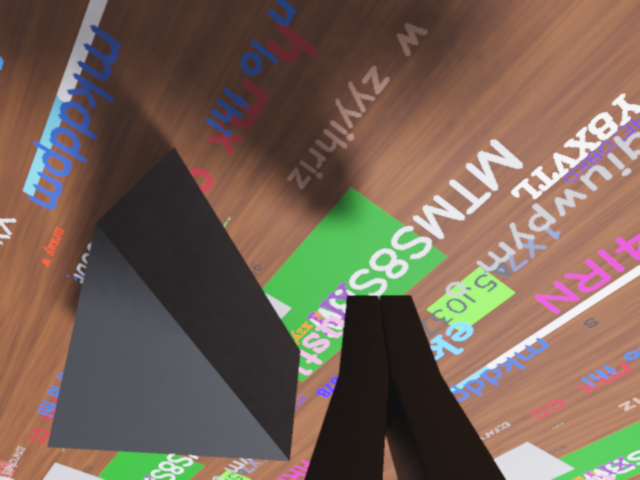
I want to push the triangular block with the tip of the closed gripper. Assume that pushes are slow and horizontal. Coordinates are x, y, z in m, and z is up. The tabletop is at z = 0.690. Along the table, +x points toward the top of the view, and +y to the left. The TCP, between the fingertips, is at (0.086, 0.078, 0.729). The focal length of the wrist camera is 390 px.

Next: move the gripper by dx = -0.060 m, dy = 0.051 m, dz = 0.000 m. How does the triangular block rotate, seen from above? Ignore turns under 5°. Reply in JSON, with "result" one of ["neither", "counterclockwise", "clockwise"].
{"result": "clockwise"}

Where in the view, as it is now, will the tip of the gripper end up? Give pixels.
(211, 449)

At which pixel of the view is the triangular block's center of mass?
(178, 338)

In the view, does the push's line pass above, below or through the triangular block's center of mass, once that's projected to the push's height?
Below it
